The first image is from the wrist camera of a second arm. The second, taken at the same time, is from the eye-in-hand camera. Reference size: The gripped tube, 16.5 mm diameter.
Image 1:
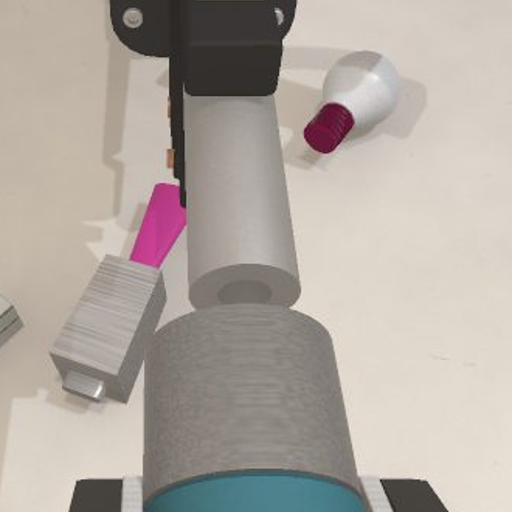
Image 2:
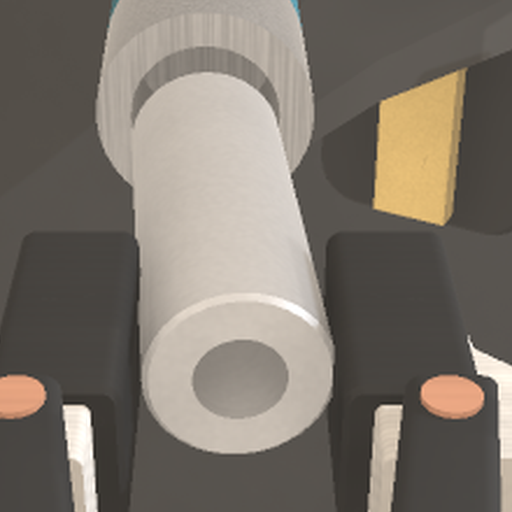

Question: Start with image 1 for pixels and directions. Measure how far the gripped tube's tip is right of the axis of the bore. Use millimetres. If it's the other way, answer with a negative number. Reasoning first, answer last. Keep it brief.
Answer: Leading end at (244, 294), bore at (237, 355)
Gap along the axis ≈ 10.2 mm
Pushed straight in, it lands at (250, 355)
Its miss has a component of 12.6 px right
Scale that way ≈ 7.3 px/mm
Offset = 12.6 / 7.3 = 1.7 mm
=> 1.7
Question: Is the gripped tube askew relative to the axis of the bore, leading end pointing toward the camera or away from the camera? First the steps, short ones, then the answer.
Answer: Leading end at (244, 294)
30 mm back along its center line: (232, 145)
If it were straight, that would be at (230, 153)
The difference has a component of 7.4 px toward the camera
At about 4.18 px/mm, that's 7.4 / 4.18 = 1.8 mm
Its tail end leans asin(1.8 / 30) = 3° that way, so its leading end points away from the camera
=> away
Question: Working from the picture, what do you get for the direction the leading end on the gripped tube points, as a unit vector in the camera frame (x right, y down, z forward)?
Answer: [-0.01, 0.81, -0.59]
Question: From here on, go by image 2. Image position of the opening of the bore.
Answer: (205, 116)
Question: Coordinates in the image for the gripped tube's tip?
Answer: (205, 141)
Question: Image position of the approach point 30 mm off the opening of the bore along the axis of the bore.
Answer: (206, 244)
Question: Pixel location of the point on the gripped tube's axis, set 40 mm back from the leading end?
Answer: (234, 340)
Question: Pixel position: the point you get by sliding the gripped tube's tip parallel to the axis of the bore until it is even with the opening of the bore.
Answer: (205, 103)
